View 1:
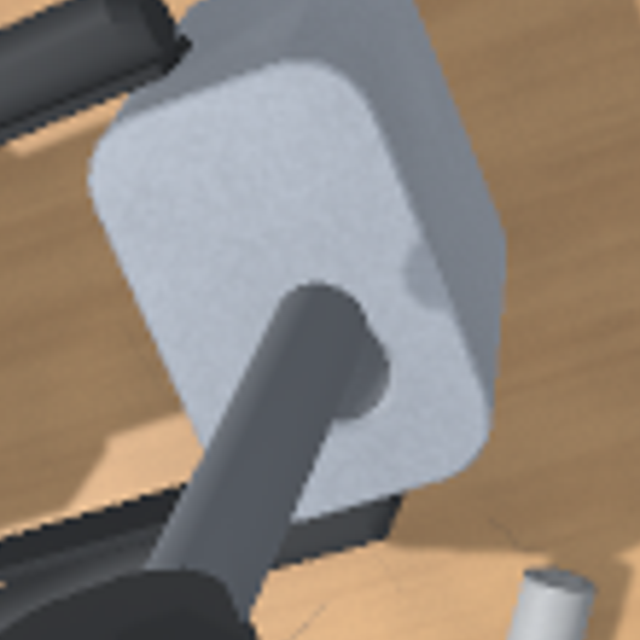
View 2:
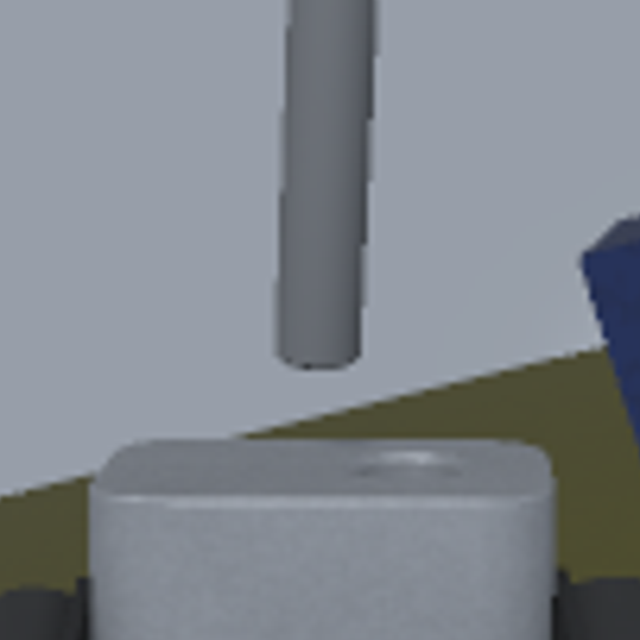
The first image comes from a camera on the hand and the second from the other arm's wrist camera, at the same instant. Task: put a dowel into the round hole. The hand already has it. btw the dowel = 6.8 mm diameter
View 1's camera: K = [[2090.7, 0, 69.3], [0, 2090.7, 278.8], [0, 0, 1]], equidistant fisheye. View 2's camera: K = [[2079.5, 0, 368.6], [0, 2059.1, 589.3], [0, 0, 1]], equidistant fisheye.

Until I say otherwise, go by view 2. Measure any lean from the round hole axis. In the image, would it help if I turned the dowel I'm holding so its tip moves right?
Yes
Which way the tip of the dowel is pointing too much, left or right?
It points too much to the left.
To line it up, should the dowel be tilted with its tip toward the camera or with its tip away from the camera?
Tilt it 8° with its tip toward the camera.
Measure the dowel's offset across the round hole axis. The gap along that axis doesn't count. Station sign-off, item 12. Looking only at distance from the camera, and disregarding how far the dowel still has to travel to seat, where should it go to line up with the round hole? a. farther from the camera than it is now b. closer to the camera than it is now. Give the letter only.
b
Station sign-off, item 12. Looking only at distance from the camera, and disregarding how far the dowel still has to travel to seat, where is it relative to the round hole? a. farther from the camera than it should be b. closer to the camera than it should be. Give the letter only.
a
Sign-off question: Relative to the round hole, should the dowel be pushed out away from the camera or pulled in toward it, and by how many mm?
In toward the camera, 3.5 mm
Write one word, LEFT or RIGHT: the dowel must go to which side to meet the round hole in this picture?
RIGHT
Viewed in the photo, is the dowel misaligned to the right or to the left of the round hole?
Left
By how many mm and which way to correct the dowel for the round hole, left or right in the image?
7.1 mm right
